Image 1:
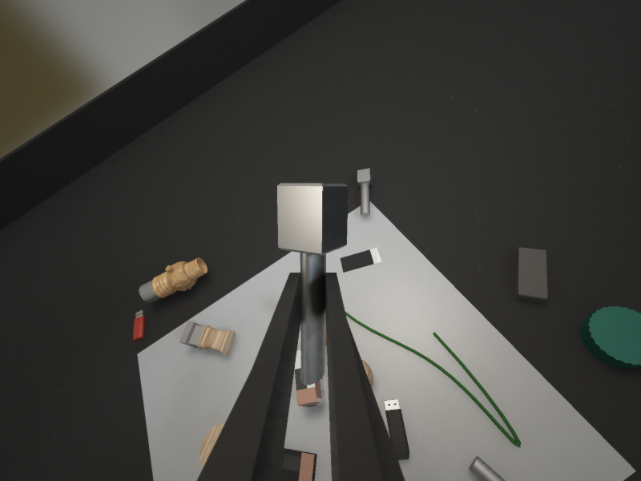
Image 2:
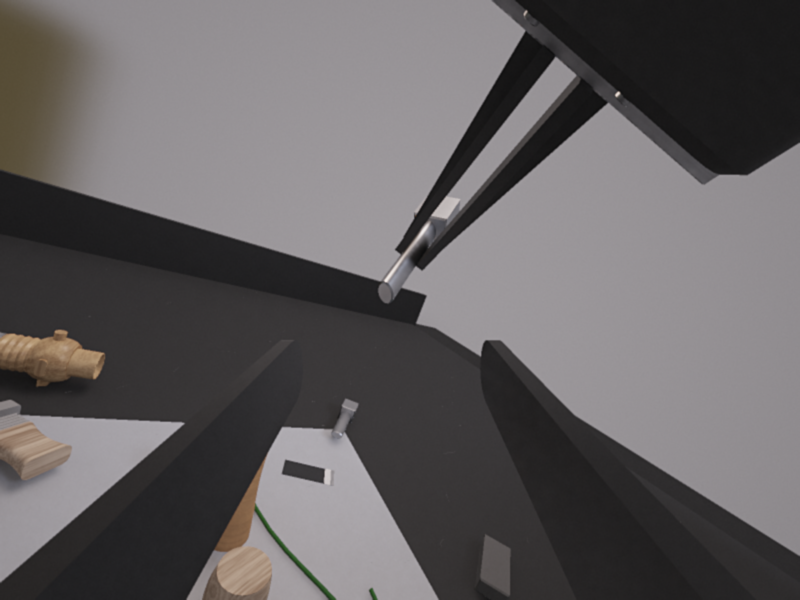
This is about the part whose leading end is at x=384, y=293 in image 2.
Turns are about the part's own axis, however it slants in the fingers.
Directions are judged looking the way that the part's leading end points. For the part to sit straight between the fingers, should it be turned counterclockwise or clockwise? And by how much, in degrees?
Counterclockwise, 32°
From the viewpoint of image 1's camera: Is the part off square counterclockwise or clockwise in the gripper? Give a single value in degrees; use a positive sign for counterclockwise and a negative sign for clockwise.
-32
